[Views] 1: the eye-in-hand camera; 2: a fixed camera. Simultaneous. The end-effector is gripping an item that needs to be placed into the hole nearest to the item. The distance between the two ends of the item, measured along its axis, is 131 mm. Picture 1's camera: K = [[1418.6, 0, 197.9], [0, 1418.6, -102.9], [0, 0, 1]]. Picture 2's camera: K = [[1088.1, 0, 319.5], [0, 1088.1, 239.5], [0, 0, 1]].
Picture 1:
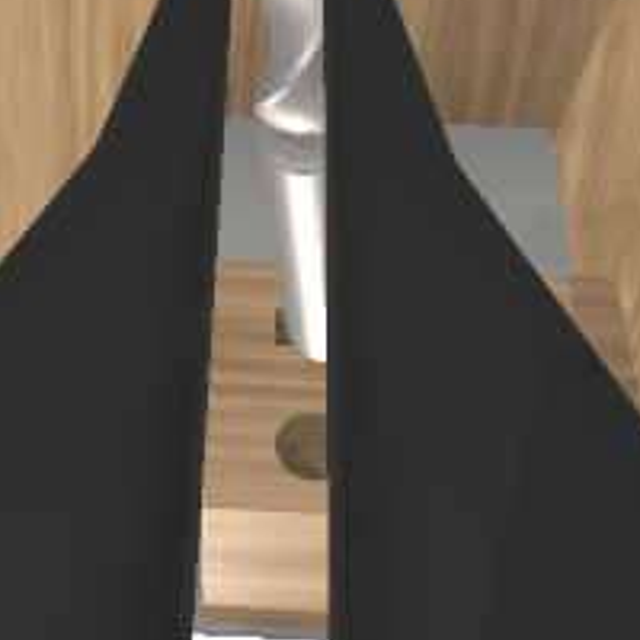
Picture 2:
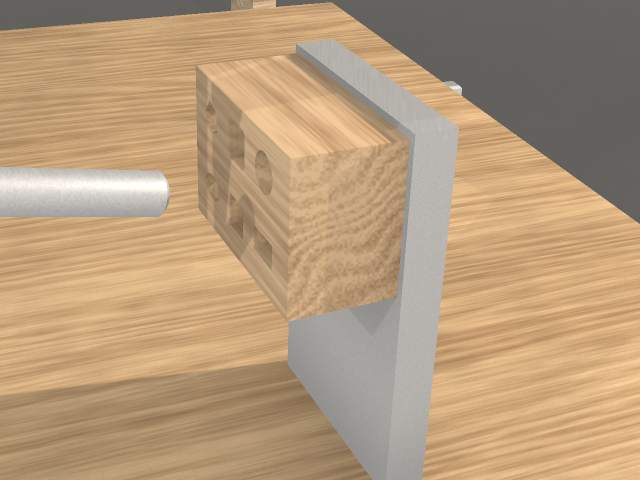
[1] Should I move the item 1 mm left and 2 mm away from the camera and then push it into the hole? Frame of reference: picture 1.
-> No. That move goes the wrong way. Tilt the item's back end 4 deg right and 13 deg away from the camera, pivoting on its leading end. Shift the item 1 mm left and 2 mm towards the camera. Then slide it straight in.
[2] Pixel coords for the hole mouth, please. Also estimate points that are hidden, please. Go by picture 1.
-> (313, 445)
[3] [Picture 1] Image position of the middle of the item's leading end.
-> (326, 326)
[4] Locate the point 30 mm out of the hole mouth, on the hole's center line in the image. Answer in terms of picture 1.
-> (320, 335)
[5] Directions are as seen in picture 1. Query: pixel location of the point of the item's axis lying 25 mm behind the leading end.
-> (318, 252)
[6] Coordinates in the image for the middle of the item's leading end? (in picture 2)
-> (161, 193)
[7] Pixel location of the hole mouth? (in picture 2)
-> (263, 172)
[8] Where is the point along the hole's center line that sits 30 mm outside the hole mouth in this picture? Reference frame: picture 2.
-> (162, 189)
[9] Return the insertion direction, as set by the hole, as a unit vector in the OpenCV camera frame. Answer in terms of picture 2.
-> [0.91, -0.18, 0.39]
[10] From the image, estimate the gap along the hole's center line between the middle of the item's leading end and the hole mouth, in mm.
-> 30 mm
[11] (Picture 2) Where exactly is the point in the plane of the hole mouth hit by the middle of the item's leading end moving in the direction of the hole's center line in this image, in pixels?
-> (262, 177)
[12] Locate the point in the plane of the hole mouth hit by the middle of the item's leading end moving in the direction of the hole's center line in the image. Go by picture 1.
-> (319, 436)
